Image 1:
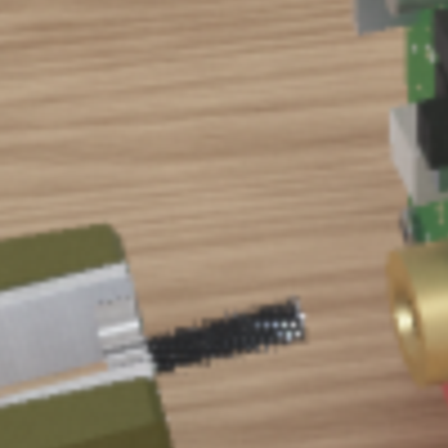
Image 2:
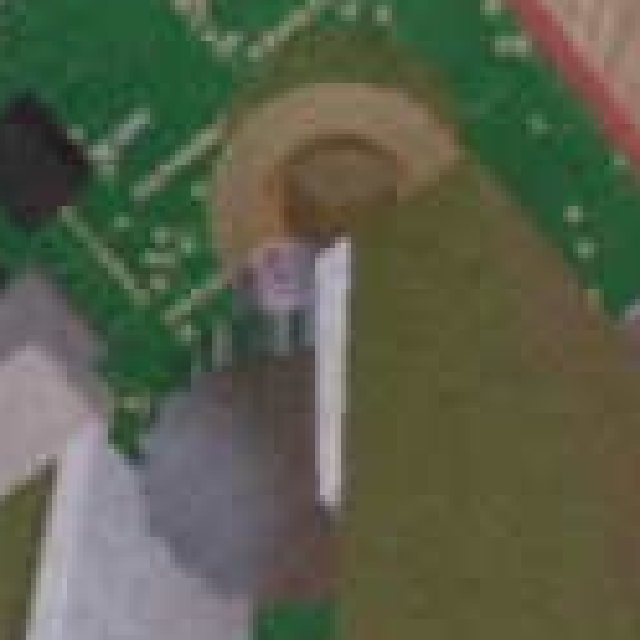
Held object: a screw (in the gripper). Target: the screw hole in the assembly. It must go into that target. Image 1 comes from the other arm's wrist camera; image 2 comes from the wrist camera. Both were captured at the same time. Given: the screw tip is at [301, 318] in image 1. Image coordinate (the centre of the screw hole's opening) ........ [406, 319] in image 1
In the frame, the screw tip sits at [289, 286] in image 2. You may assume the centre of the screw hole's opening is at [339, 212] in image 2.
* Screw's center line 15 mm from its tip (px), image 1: [171, 351]
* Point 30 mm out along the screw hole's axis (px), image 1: [145, 376]
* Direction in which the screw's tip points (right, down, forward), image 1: [0.97, -0.24, 0.10]
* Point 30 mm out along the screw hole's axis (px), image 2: [332, 405]
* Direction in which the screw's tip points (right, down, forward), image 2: [0.01, -0.51, 0.86]
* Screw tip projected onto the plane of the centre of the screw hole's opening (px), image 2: [295, 221]
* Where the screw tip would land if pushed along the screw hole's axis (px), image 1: [400, 297]
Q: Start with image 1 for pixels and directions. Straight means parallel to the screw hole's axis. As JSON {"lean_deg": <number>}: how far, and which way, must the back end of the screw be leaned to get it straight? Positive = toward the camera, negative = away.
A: {"lean_deg": 5}
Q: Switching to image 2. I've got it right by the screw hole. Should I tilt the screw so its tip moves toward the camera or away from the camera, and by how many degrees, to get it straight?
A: Tip away from the camera, 5°
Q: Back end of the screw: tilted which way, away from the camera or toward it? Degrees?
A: Away from the camera, 5°
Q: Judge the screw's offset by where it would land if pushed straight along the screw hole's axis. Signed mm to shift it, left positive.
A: -2.6 mm
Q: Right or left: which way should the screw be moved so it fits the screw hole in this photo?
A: right
